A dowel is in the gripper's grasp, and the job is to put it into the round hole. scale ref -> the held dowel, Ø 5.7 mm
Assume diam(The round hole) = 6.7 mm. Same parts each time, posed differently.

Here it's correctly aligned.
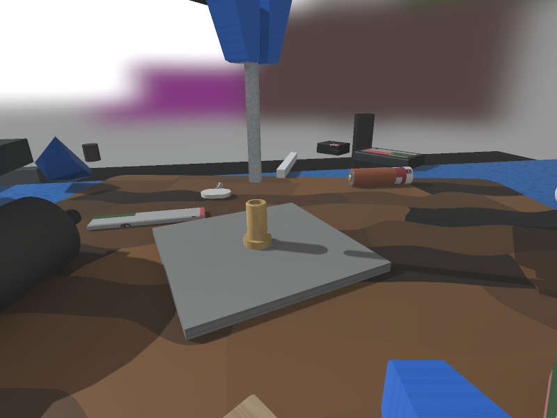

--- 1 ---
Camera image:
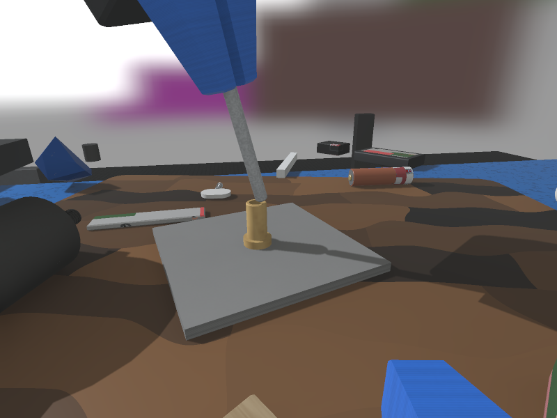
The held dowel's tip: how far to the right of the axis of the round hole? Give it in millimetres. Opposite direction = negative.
3
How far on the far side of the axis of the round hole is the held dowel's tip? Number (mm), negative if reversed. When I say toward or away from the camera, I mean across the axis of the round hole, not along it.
-2
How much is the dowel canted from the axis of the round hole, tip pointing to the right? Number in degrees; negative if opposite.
13
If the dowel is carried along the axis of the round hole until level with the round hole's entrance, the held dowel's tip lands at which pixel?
(262, 203)
